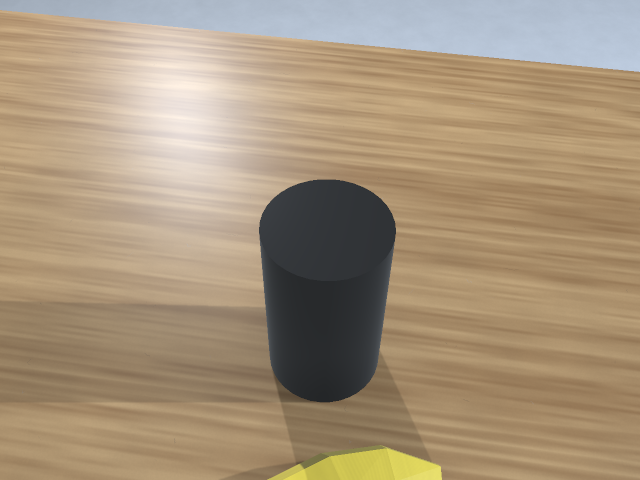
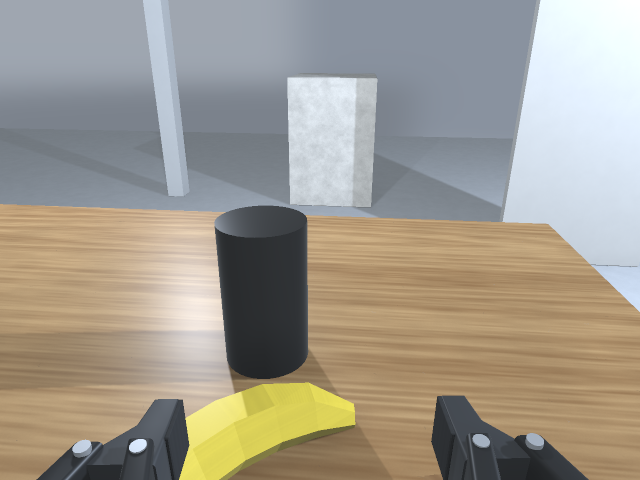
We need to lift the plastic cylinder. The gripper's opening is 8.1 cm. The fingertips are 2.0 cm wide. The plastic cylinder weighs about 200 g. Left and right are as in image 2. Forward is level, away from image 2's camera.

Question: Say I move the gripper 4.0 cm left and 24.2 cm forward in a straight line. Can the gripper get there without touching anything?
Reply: No
